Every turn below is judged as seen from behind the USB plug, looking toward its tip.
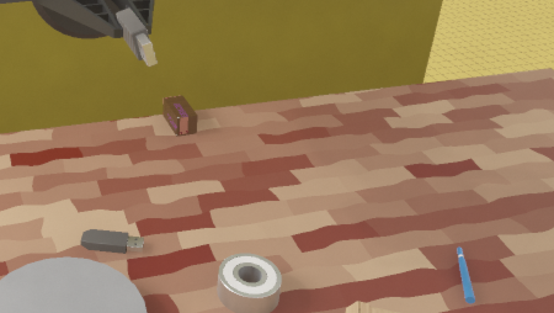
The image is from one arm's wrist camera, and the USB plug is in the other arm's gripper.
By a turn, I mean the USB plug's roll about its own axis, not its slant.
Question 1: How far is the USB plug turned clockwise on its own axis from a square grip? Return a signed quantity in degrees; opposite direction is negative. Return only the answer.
16
